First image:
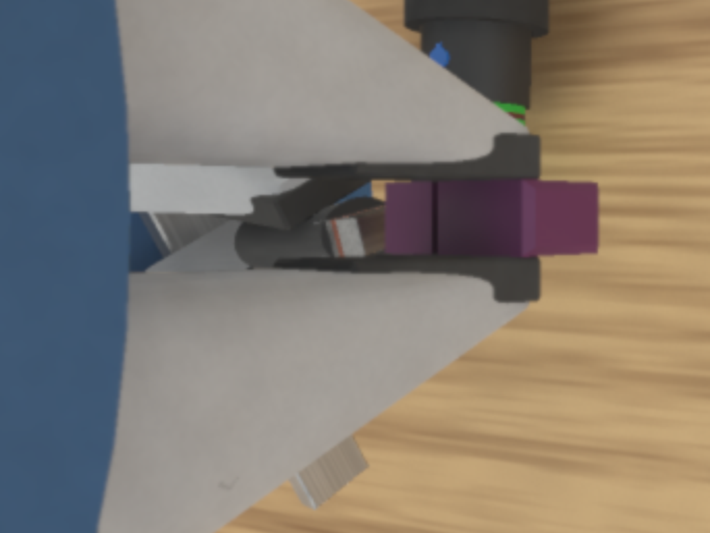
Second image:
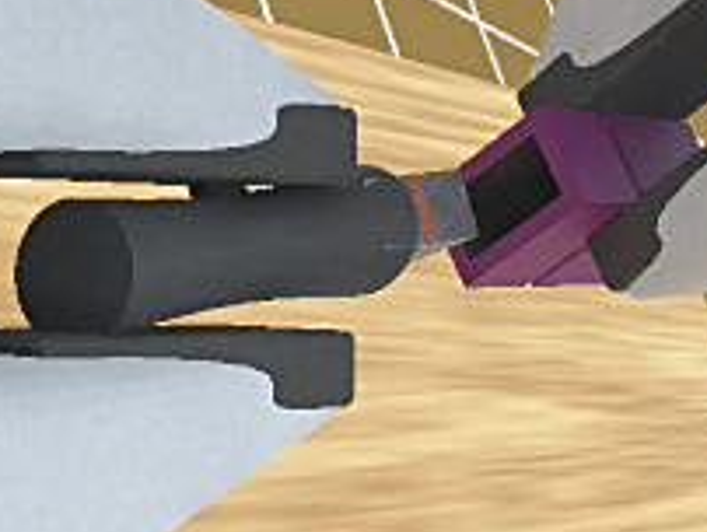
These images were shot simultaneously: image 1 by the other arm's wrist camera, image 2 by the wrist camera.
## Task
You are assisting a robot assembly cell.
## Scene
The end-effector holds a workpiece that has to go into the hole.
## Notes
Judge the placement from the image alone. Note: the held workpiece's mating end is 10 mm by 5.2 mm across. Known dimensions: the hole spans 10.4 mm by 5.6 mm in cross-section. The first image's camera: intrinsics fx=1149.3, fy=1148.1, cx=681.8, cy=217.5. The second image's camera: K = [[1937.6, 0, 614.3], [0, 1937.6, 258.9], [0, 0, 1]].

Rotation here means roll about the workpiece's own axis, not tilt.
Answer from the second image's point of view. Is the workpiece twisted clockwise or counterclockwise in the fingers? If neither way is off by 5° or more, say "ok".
Counterclockwise
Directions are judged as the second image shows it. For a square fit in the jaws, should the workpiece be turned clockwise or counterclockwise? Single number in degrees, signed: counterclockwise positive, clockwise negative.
-17
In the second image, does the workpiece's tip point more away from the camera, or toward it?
Away
